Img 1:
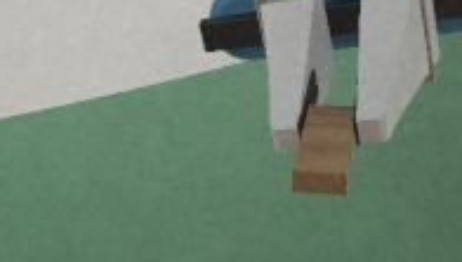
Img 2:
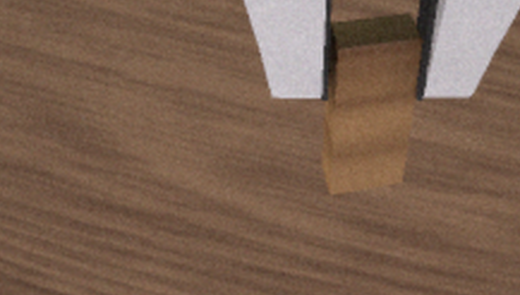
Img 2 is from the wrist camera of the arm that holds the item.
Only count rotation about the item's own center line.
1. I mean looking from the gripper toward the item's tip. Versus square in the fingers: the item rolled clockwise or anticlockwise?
anticlockwise
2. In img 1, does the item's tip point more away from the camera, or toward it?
toward
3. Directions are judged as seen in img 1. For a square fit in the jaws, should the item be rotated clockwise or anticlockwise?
anticlockwise
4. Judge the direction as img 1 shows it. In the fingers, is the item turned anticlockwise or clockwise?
clockwise
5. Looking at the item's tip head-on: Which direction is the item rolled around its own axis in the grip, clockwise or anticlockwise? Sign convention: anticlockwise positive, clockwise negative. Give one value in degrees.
-11.1
